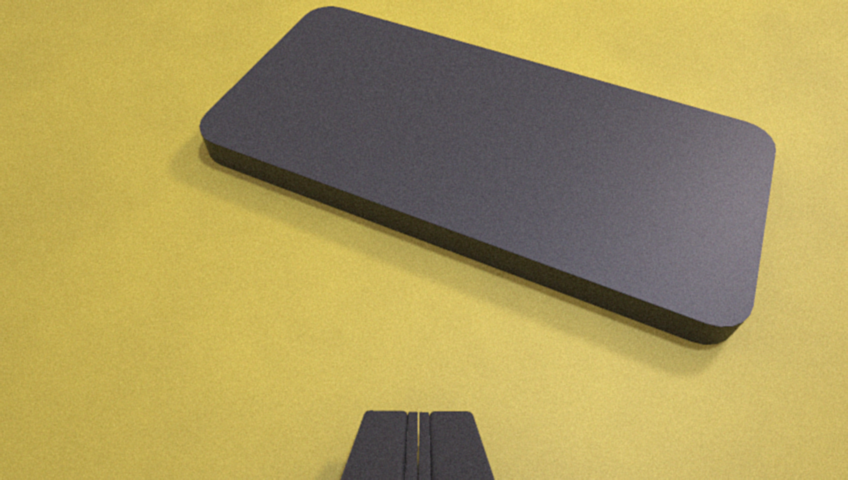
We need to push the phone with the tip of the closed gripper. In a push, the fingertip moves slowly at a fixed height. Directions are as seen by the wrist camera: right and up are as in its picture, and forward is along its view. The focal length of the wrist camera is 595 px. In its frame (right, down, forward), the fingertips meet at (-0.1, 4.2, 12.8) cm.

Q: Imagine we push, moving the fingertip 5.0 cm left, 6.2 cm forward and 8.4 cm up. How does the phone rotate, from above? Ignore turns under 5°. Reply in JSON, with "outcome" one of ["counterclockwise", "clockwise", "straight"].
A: {"outcome": "clockwise"}

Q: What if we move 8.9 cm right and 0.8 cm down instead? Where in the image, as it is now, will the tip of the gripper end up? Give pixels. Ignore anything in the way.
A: (833, 475)
